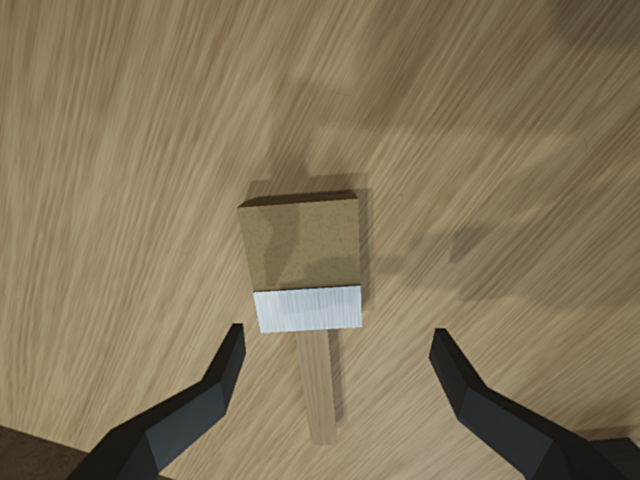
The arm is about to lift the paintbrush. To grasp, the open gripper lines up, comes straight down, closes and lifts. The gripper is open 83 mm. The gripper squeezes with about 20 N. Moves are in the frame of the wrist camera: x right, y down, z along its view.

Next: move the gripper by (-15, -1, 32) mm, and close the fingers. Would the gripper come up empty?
No.
